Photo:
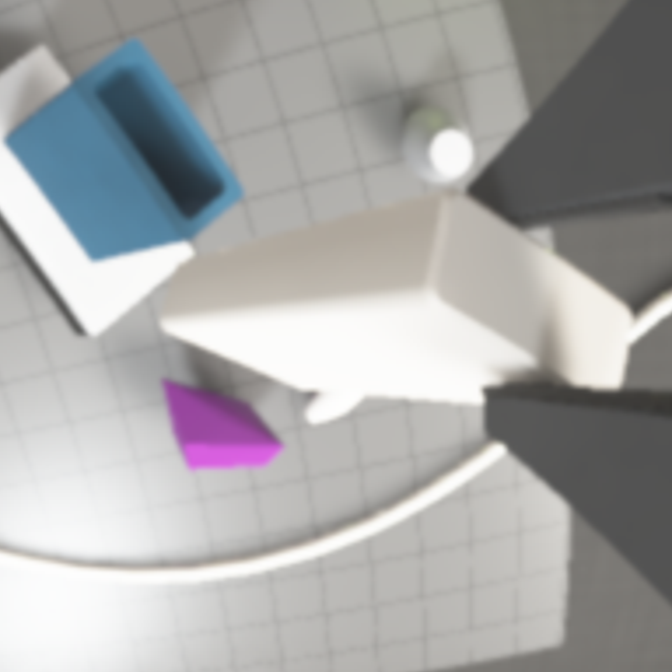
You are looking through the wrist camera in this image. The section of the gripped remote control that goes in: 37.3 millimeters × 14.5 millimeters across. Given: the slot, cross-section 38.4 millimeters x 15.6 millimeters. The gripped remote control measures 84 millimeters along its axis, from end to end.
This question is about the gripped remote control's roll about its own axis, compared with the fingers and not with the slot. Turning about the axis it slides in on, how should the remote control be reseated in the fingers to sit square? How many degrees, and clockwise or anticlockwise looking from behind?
24 degrees anticlockwise
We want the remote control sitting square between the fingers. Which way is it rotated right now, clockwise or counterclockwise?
Right now it's rotated clockwise, by 24°.
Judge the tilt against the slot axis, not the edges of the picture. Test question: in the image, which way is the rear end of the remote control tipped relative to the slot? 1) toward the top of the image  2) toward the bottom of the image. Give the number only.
1
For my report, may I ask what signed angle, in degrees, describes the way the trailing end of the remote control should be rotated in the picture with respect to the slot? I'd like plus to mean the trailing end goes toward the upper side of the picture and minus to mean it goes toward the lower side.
-2°
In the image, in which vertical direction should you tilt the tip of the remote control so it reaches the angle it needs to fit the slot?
Up
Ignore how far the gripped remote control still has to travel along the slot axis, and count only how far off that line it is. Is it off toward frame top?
No
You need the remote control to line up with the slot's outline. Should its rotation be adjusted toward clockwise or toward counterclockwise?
It should be adjusted toward clockwise.
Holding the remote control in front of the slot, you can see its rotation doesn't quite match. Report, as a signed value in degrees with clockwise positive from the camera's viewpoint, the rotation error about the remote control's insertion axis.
-34 degrees
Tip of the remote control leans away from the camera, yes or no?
Yes
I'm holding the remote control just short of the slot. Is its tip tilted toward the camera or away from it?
Away from the camera.
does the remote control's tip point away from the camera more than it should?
yes
